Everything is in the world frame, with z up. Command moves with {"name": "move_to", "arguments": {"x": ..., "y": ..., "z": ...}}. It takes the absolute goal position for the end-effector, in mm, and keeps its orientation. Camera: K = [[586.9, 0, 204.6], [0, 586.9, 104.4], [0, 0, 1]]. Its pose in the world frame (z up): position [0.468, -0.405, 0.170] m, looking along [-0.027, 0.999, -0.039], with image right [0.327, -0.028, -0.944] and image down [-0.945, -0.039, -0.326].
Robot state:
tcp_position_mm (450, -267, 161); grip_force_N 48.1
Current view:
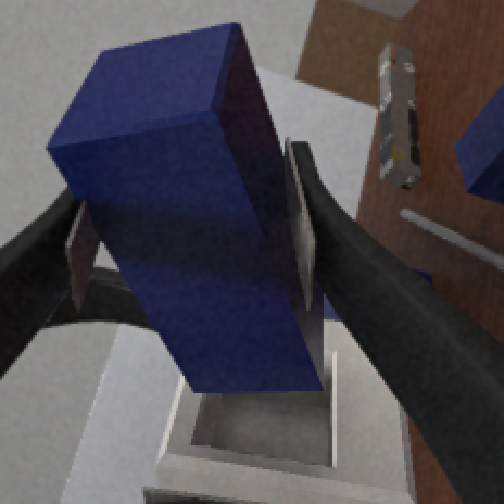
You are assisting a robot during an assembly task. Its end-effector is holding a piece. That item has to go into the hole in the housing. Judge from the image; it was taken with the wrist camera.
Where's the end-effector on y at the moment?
-267 mm
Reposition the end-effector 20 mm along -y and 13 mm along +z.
{"name": "move_to", "arguments": {"x": 450, "y": -287, "z": 174}}
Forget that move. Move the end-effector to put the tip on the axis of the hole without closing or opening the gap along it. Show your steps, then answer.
Now at (450, -267, 161)
Move by (0, -2, -1)
x: 450 + 0 = 450
y: -267 - 2 = -269
z: 161 - 1 = 160
So: {"name": "move_to", "arguments": {"x": 450, "y": -269, "z": 160}}
